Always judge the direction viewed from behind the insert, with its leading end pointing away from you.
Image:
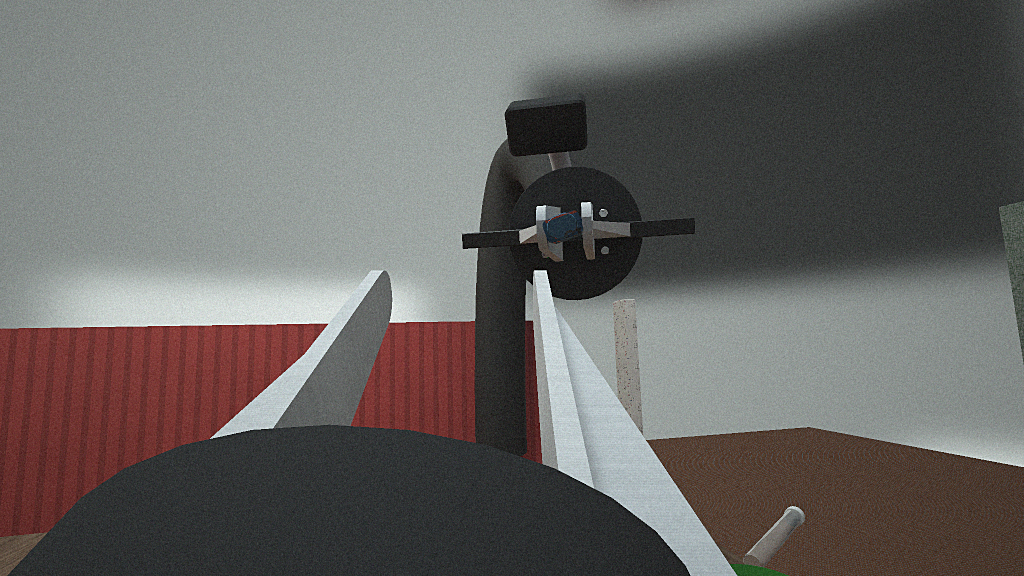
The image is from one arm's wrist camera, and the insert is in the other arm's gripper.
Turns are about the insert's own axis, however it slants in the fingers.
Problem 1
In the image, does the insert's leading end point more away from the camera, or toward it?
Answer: Toward
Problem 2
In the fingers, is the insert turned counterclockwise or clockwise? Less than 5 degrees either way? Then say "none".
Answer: Clockwise
